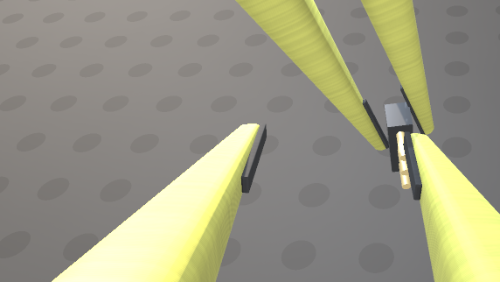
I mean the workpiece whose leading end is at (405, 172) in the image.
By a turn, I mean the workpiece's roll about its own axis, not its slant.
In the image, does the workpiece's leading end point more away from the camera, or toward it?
toward
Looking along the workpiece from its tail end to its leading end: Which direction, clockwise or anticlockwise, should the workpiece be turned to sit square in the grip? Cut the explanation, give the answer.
clockwise
